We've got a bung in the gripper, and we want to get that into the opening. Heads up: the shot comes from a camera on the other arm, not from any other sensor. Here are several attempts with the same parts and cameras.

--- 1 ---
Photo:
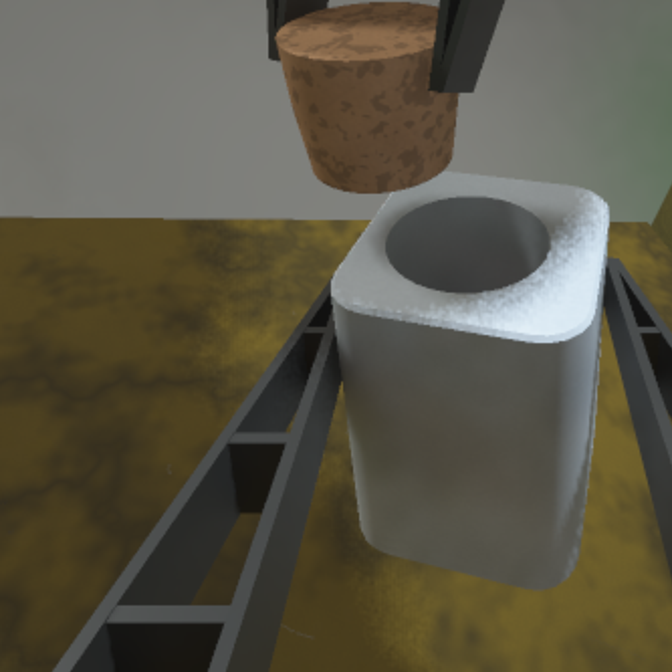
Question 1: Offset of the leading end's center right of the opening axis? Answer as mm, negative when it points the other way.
-13.4
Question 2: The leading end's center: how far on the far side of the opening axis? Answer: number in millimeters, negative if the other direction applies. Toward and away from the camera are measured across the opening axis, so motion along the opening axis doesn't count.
+8.6
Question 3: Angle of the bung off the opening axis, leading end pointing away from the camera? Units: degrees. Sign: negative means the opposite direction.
+1
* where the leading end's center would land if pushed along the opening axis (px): (388, 216)

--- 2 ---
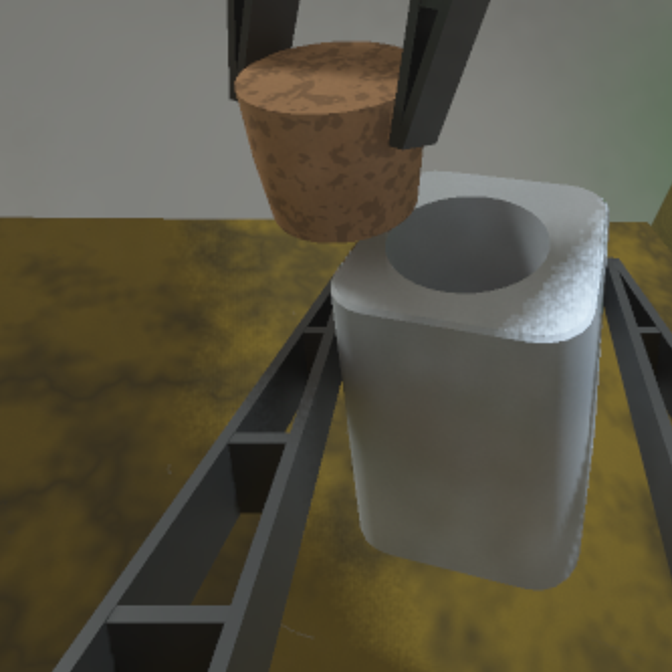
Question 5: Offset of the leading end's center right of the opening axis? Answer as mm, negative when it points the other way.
-19.5
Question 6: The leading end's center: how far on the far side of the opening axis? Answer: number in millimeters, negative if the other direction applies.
+4.9
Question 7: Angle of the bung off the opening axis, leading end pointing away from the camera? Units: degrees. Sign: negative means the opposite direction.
+1
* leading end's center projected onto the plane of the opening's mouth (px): (350, 233)

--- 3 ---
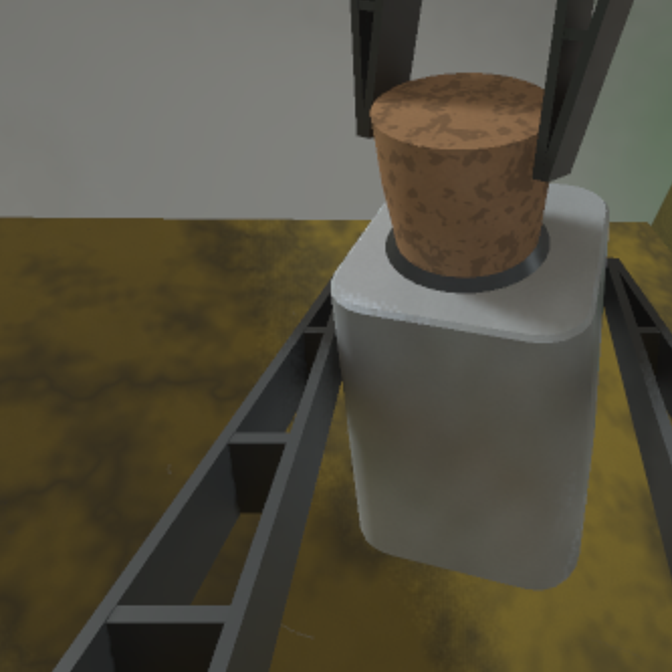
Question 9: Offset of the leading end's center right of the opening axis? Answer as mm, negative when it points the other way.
0.0
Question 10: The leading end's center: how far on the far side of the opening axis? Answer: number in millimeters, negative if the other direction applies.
0.0
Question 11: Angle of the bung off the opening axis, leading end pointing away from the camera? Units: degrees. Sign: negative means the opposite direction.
0
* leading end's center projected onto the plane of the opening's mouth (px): (467, 239)

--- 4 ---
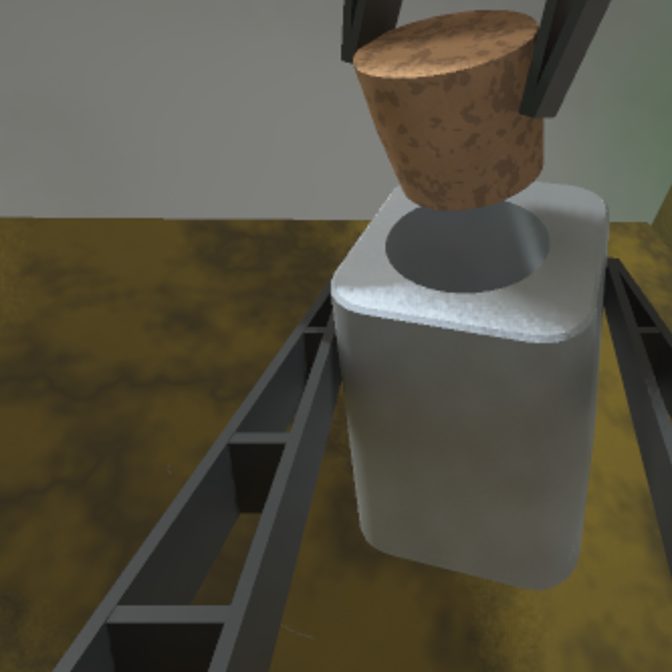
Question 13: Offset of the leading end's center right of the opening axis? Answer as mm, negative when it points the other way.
+1.0
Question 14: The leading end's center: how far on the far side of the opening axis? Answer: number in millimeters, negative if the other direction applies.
+3.3
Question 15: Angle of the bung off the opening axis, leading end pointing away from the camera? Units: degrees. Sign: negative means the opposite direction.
0
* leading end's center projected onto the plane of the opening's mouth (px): (473, 228)
